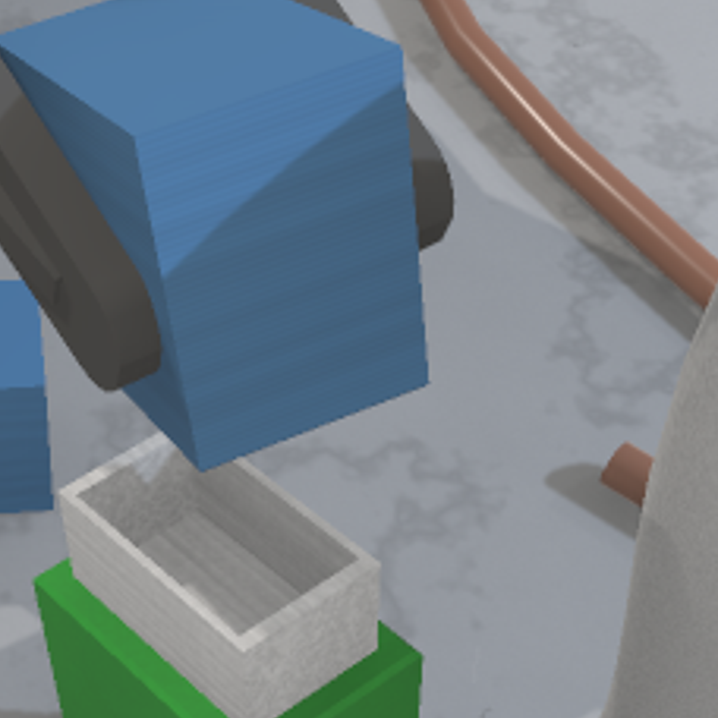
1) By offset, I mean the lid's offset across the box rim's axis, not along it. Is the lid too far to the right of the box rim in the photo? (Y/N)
Y

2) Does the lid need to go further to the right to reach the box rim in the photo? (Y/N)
N

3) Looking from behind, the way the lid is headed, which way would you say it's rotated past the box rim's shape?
Clockwise.

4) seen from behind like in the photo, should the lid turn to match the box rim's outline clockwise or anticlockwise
anticlockwise

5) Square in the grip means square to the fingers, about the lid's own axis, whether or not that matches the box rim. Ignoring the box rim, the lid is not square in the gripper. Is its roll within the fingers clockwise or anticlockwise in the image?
Clockwise

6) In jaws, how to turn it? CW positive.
-7°

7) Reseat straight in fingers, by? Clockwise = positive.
-7°

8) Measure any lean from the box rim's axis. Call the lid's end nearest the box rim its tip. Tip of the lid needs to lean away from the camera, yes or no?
Yes

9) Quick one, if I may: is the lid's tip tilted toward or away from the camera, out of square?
Toward

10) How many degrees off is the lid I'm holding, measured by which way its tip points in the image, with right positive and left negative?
6°

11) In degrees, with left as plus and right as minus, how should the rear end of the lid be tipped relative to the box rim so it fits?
-6°
